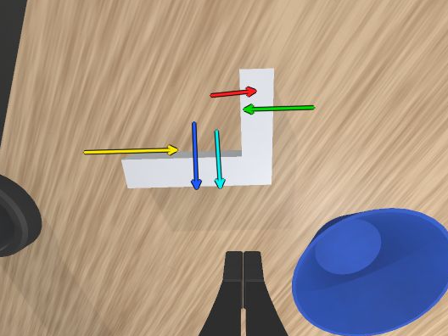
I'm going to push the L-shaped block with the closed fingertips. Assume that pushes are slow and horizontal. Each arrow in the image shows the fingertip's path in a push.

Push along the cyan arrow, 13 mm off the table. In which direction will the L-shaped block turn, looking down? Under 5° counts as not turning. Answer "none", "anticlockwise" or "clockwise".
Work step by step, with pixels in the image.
The push goes from (216, 131) to (220, 186).
In the image, it goes mostly down.
The center of mass is at (218, 151).
The push's line passes through the center of mass.
Pushing down, through the center of mass, slides it with almost no turn.
Answer: none
